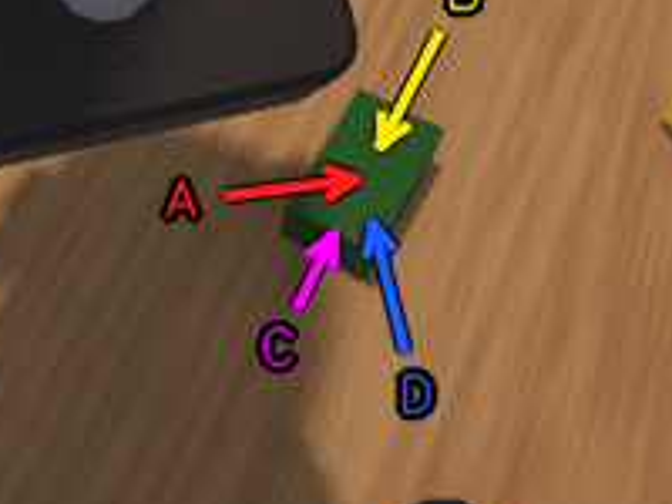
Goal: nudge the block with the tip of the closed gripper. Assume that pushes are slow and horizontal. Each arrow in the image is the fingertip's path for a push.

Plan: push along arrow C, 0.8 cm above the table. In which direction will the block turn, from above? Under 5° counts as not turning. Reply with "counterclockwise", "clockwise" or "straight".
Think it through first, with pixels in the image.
The push goes from [297, 305] to [333, 235].
In the image, it goes mostly up.
The center of mass is at [362, 182].
The push's line passes through the center of mass.
Pushing up, through the center of mass, slides it with almost no turn.
Answer: straight
